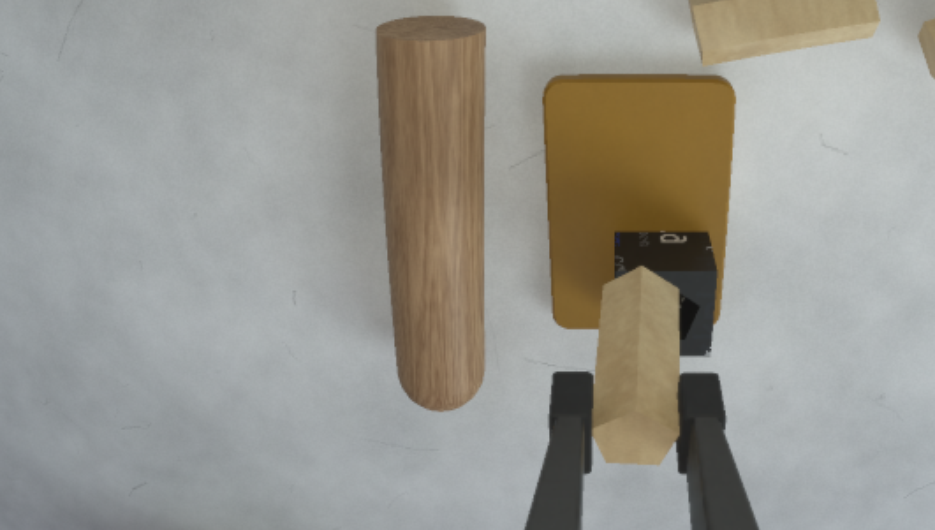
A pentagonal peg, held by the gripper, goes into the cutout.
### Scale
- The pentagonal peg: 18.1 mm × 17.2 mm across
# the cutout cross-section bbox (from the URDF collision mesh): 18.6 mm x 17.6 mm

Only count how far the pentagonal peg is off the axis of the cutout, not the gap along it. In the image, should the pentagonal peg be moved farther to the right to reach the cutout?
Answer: Yes

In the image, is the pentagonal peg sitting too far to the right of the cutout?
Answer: No

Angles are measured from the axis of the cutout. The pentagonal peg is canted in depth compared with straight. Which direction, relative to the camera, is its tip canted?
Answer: Toward the camera

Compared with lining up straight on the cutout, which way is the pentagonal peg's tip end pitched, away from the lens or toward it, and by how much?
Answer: Toward the lens, 8°

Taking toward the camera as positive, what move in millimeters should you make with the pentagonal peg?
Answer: -16 mm

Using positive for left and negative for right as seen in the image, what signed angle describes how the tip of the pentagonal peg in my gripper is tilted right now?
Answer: -4°
